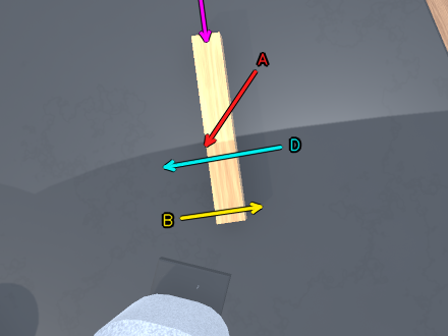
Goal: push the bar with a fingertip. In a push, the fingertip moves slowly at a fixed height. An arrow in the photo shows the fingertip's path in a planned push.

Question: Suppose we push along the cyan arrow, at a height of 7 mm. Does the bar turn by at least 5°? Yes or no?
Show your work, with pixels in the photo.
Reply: The push goes from (280, 147) to (165, 167).
In the photo, it goes mostly left.
The center of mass is at (219, 128).
The push's line passes below the center of mass.
Pushing left, below the center of mass, turns it clockwise.
Answer: Yes
